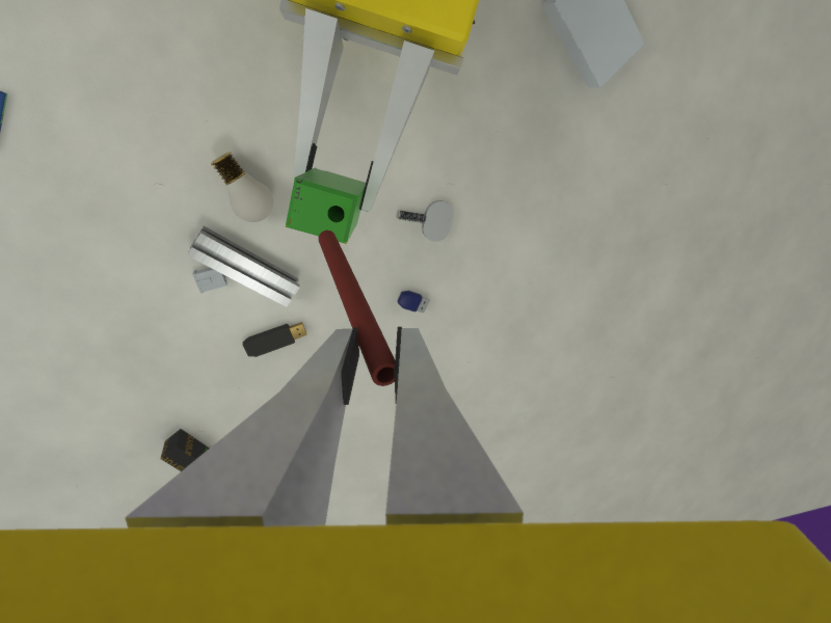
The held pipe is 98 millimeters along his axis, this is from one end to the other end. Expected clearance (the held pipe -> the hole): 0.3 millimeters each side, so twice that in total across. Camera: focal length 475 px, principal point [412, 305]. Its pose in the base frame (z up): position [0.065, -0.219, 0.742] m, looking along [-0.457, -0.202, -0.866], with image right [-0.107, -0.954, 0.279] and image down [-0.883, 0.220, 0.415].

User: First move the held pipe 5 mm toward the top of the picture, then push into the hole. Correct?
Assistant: Not yet. Swing the held pipe's rear end 18 degrees left and 9 degrees toward the top of the picture, pivoting on its tip. Then make that move, and push it straight in.

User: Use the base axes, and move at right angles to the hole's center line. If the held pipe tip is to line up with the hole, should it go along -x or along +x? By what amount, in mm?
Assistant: 5 mm +x

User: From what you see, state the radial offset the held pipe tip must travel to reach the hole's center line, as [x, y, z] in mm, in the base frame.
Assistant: [5.3, -0.7, -0.4]

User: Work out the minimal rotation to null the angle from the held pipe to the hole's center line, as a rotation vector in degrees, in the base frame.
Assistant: [-17, 11, -1]

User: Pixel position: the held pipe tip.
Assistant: [327, 238]

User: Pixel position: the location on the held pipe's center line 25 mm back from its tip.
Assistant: [337, 262]

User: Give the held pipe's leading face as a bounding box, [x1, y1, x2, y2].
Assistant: [318, 230, 335, 246]

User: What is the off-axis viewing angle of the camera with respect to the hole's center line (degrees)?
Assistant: 14

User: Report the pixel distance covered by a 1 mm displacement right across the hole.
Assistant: 2.1

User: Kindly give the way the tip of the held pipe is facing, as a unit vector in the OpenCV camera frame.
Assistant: [-0.31, -0.48, 0.82]

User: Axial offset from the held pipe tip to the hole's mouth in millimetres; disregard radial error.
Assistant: Hard to tell when looking along the axis: probably 17 to 41 mm. A side view would settle it.

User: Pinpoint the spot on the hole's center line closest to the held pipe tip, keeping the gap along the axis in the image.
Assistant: [326, 226]

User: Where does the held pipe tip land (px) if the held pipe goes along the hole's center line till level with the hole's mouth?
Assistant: [336, 225]
